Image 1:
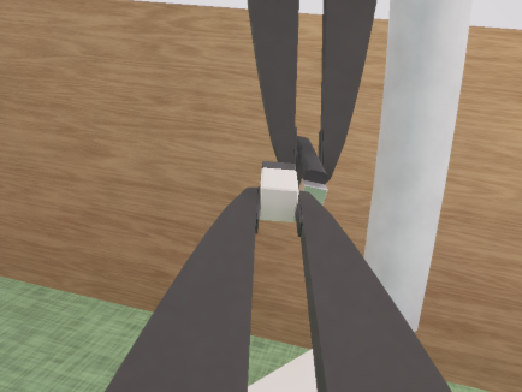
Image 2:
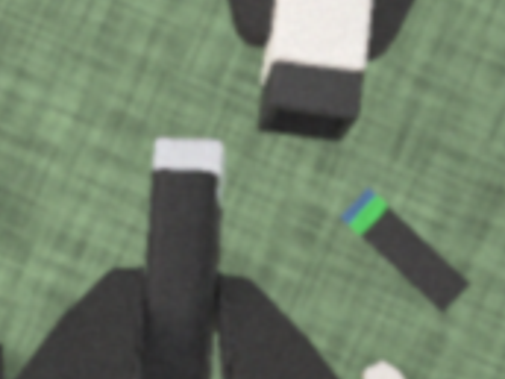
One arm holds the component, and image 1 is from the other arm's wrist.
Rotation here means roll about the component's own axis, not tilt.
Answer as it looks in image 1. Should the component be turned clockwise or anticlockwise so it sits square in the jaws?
Anticlockwise
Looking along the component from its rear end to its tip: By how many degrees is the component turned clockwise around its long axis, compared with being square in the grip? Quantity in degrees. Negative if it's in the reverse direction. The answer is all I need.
-10
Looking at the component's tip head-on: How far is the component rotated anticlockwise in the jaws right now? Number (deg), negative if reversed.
-10
